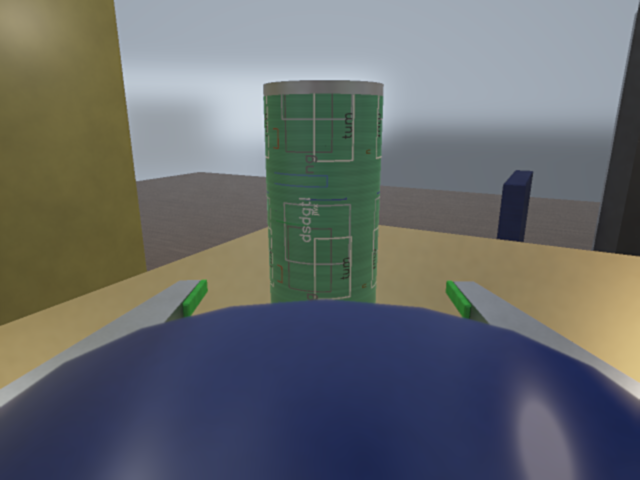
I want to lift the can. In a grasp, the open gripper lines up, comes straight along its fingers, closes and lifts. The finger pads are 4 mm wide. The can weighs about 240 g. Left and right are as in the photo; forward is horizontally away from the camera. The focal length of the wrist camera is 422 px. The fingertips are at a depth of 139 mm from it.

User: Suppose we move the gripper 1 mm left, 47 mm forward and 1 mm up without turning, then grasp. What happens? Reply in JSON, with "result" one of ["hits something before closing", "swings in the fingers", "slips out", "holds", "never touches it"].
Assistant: {"result": "slips out"}

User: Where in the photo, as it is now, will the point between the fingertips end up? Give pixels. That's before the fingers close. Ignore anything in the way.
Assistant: (321, 242)

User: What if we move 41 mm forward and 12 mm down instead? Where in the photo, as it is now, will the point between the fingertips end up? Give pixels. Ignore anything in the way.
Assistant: (324, 274)

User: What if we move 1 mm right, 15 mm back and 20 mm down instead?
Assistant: (330, 364)

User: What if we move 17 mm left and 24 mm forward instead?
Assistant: (281, 261)
